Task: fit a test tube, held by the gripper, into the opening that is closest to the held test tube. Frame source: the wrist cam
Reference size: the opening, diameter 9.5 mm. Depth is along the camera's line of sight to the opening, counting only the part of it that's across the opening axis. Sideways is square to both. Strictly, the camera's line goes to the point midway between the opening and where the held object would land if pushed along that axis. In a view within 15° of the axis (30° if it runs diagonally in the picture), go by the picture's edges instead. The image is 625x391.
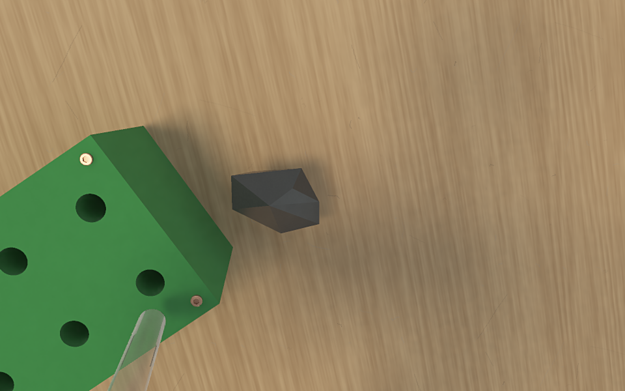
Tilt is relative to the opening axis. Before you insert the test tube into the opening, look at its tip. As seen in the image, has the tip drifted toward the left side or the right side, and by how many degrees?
The left side, 3 degrees
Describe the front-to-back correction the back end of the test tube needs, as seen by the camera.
Leaning away from the camera
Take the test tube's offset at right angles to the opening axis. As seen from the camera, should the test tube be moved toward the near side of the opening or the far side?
near
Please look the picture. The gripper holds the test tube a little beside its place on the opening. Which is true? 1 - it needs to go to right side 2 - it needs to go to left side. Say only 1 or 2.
2
